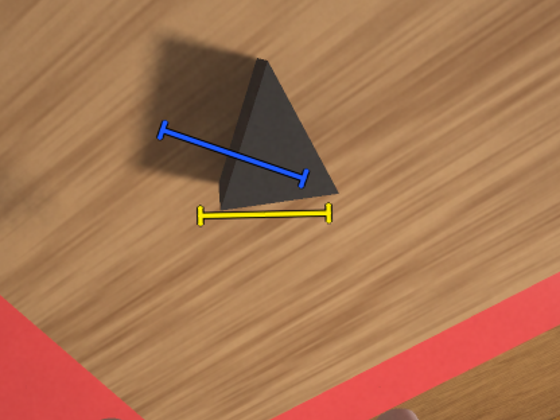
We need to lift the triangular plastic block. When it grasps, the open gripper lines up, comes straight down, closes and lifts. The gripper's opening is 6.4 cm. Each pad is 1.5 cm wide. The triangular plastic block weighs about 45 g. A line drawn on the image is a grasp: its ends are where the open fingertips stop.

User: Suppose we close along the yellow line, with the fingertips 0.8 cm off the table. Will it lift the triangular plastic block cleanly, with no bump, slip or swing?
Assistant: No.
